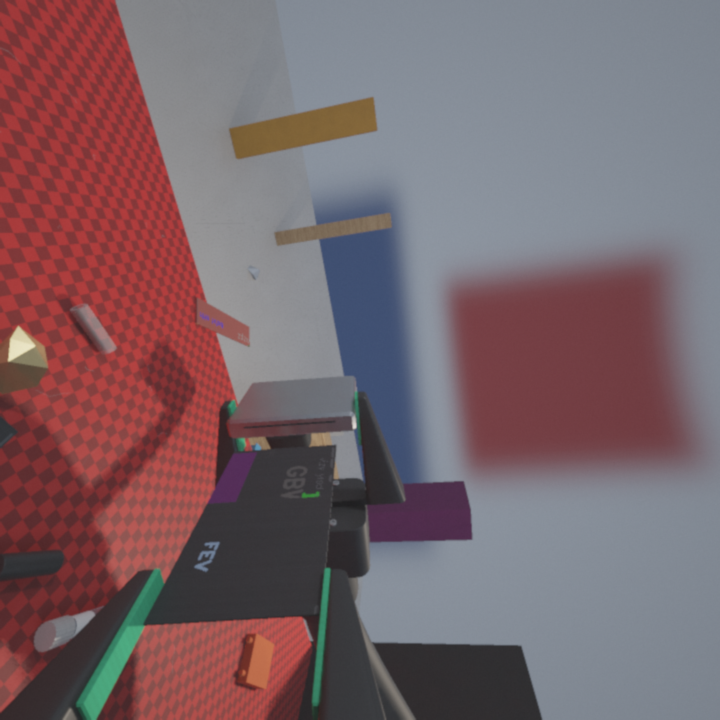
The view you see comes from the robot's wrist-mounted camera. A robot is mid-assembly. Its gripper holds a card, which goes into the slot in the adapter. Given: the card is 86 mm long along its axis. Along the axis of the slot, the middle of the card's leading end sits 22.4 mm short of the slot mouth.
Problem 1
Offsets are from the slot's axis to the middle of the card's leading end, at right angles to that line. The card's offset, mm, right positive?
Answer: 2 mm

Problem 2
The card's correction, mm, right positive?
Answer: -2 mm

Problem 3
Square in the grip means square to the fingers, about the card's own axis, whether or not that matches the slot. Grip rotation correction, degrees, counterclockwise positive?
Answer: -5°
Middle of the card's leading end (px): [285, 448]
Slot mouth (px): [289, 424]
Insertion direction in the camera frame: [-0.01, -0.37, 0.93]
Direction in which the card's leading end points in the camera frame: [-0.01, -0.37, 0.93]
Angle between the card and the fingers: 0°
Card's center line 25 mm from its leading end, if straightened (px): [275, 481]
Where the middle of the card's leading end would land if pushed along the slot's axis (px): [292, 425]
